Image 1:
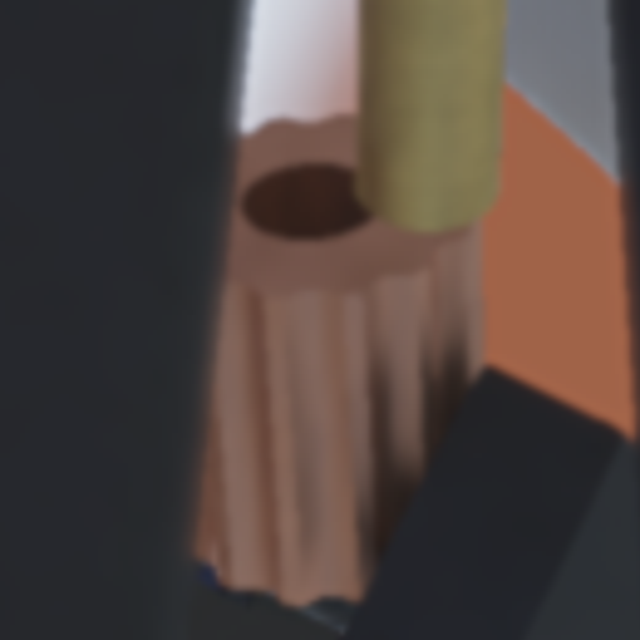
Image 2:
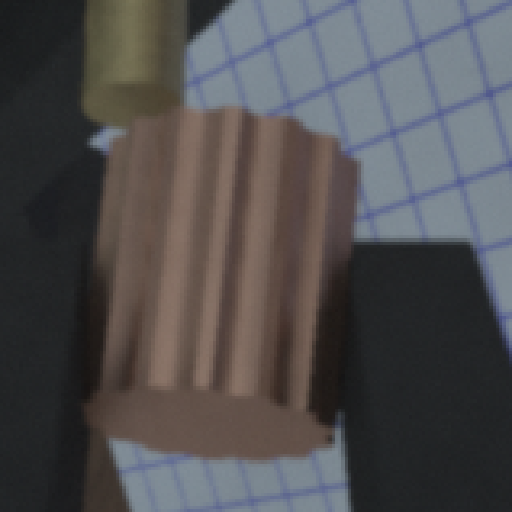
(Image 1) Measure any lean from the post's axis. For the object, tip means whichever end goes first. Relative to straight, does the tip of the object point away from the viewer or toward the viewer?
away
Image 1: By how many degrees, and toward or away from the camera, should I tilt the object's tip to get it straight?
5 degrees, toward the camera.
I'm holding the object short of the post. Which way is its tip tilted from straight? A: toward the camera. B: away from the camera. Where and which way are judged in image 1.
B
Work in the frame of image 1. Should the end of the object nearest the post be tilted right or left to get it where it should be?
right
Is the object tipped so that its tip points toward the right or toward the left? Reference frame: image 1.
Its tip points toward the left.
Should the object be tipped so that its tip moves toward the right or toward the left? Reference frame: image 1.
Its tip should move toward the right.
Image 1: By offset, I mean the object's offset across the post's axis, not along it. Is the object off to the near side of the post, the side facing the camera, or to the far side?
far
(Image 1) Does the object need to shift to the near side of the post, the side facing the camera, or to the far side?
near
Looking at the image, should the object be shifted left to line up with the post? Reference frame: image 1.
No
